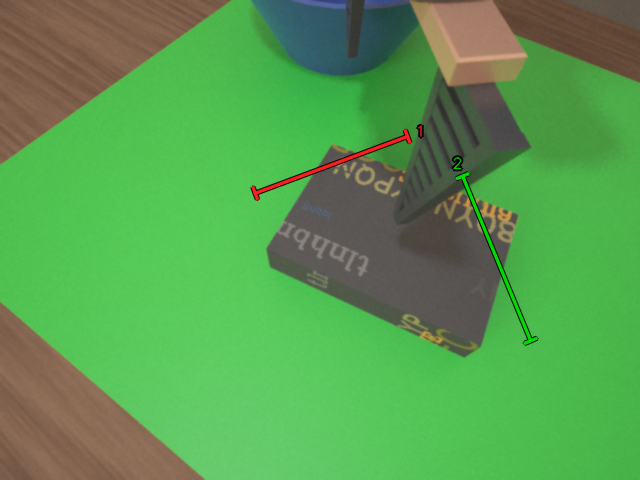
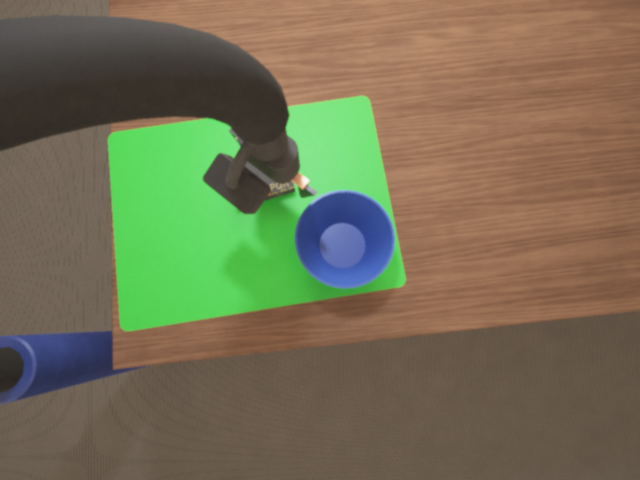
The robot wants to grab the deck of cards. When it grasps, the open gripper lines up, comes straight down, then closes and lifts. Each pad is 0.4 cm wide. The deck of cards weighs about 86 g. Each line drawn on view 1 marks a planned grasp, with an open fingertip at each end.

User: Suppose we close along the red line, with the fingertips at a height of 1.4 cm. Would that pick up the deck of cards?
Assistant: No.

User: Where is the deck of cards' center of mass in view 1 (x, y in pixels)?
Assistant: (392, 241)
